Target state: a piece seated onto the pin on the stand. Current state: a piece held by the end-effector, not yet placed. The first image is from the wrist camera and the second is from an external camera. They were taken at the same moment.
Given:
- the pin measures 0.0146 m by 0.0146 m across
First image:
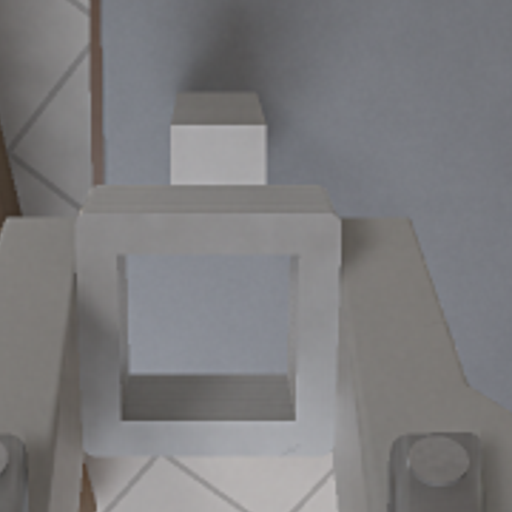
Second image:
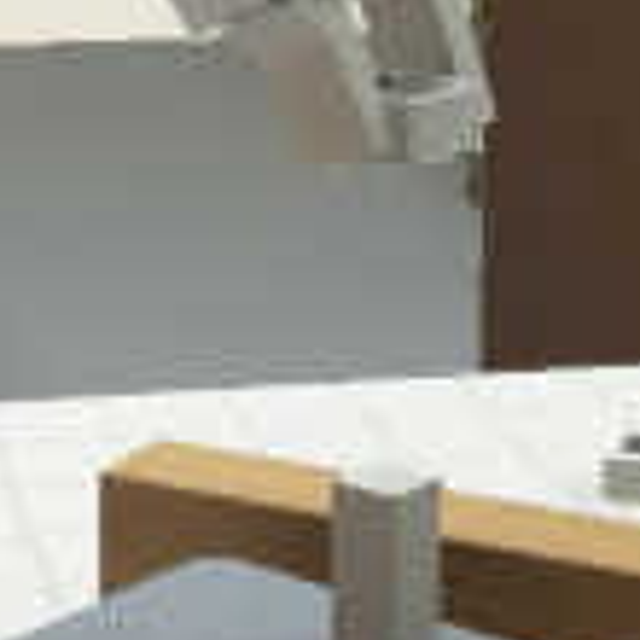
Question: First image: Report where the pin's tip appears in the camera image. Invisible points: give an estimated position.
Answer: [218, 171]
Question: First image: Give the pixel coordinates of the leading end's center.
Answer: [208, 299]
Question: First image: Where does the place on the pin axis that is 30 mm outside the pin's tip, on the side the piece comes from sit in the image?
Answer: [220, 218]
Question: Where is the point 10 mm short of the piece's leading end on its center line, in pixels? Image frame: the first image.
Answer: [208, 332]
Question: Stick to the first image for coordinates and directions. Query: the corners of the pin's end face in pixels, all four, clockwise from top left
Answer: [170, 124], [266, 124], [265, 217], [171, 217]
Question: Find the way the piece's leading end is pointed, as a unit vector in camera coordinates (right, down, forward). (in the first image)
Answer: [0.00, -0.25, 0.97]
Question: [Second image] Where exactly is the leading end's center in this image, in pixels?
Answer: [395, 148]
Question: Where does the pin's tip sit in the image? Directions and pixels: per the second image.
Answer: [386, 478]
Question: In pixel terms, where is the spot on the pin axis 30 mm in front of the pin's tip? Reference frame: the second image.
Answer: [388, 323]
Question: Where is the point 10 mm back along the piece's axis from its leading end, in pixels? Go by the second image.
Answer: [396, 95]
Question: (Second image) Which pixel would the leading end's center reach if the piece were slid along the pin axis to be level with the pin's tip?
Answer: [391, 476]
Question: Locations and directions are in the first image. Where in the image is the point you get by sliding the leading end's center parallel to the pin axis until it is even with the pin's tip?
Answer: [208, 171]
